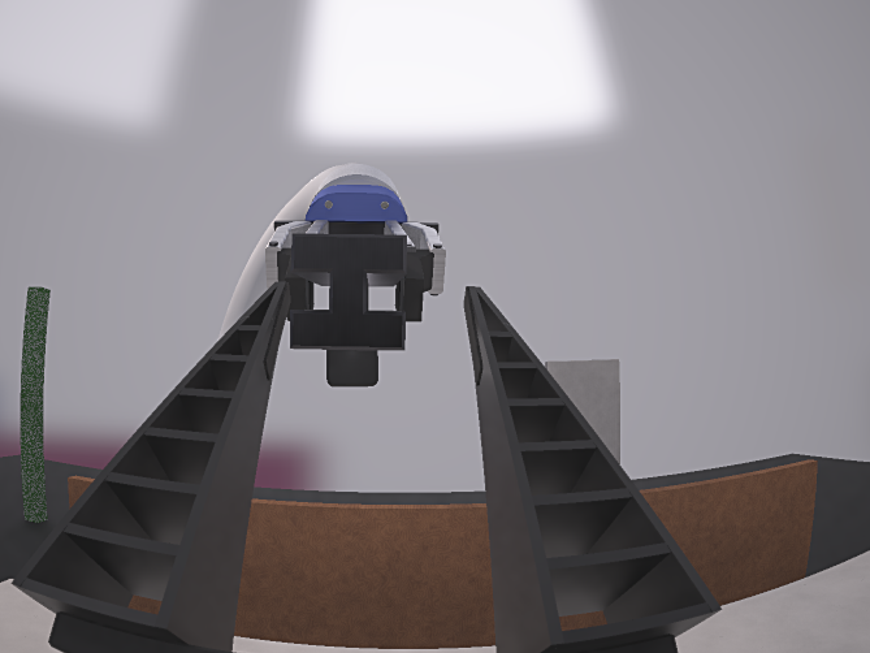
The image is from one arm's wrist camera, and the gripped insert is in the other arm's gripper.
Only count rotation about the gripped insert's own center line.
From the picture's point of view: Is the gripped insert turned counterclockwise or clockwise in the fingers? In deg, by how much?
0°
